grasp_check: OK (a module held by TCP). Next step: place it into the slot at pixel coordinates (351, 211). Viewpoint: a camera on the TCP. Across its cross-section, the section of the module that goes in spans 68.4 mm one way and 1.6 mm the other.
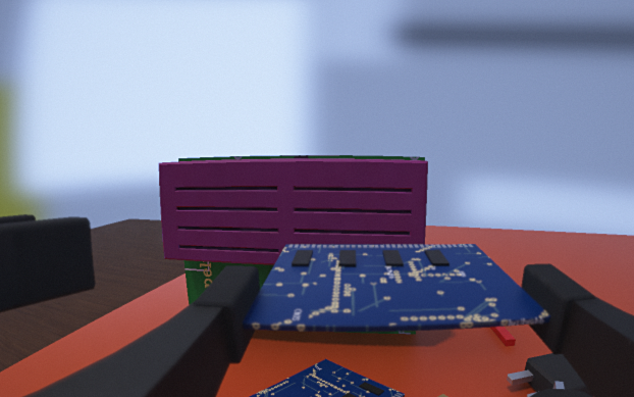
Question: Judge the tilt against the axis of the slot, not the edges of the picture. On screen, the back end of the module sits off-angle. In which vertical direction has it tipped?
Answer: Down
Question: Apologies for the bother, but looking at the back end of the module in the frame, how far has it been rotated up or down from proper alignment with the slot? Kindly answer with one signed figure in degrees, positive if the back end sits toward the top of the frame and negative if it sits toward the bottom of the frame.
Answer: -3°
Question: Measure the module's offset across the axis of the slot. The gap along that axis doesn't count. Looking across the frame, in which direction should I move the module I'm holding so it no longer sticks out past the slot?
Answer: To the left.
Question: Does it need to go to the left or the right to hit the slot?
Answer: left
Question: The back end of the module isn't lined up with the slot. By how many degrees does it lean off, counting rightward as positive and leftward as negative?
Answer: +4°
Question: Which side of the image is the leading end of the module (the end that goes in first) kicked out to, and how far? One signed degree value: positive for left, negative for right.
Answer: 4°
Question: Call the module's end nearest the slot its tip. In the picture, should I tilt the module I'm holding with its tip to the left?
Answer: No
